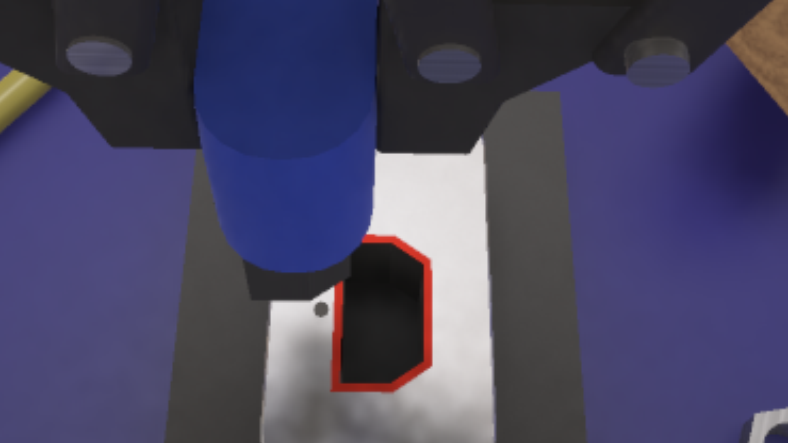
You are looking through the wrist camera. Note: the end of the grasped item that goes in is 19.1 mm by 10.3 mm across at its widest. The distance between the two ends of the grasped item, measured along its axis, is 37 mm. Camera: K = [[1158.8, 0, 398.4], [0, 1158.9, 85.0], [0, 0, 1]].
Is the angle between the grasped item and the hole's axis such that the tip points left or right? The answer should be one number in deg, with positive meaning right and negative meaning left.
-0.1

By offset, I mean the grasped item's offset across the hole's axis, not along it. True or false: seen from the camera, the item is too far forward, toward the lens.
True

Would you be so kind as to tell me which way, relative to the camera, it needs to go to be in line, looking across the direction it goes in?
Away from the camera

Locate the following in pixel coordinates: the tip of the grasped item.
(304, 219)

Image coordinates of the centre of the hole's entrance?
(382, 310)

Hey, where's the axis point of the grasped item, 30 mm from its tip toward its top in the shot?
(292, 74)

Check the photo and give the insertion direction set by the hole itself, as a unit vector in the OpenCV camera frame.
[-0.03, 0.52, 0.85]

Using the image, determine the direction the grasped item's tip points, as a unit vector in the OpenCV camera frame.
[-0.03, 0.52, 0.85]

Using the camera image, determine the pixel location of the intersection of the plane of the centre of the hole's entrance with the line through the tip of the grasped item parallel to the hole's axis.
(313, 319)

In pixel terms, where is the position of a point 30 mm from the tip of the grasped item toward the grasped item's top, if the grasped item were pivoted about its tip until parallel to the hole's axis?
(291, 75)
